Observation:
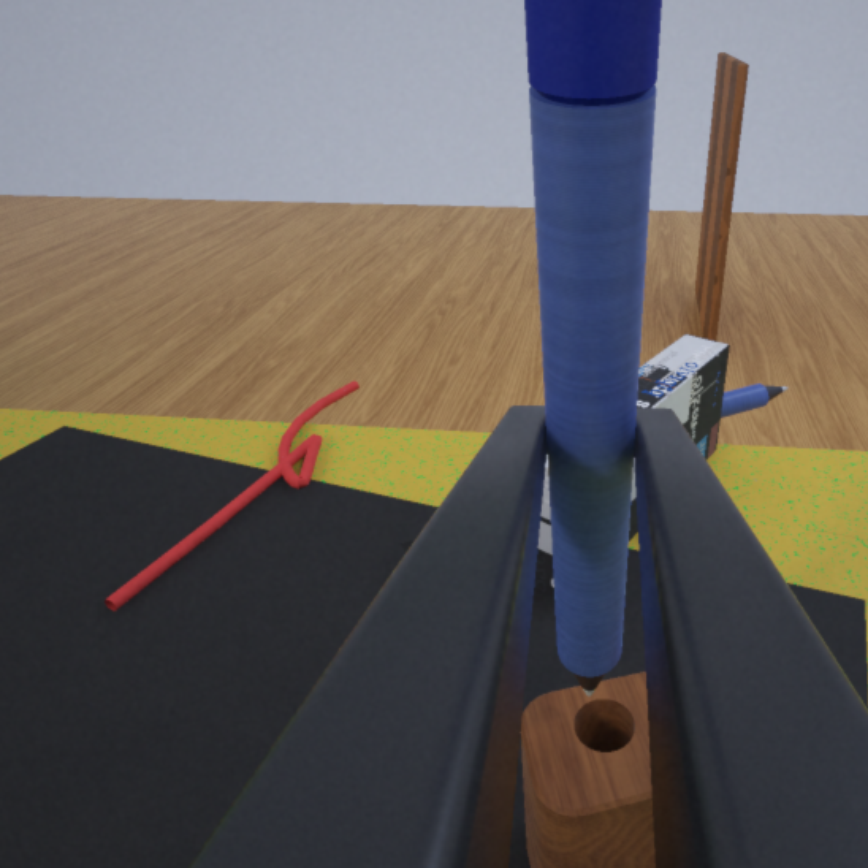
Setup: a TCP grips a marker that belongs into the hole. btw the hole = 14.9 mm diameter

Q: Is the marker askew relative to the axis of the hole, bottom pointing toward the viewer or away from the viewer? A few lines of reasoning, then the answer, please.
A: Bottom at [589, 693]
50 mm back along its center line: [589, 560]
If it were straight, that would be at [593, 525]
The difference has a component of 31.5 px toward the viewer
At about 3.37 px/mm, that's 31.5 / 3.37 = 9.3 mm
Its upper end leans asin(9.3 / 50) = 11° that way, so its bottom points away from the viewer
=> away

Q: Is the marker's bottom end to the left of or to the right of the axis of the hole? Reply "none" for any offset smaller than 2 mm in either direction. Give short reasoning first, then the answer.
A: Bottom at [589, 693], hole at [604, 724]
Gap along the axis ≈ 11.2 mm
Pushed straight in, it lands at [588, 724]
Its miss has a component of 15.9 px to the left
Scale that way ≈ 4.12 px/mm
Offset = 15.9 / 4.12 = 3.9 mm
=> left
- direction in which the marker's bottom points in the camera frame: [0.02, 0.75, 0.66]
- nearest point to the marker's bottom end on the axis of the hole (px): [605, 693]
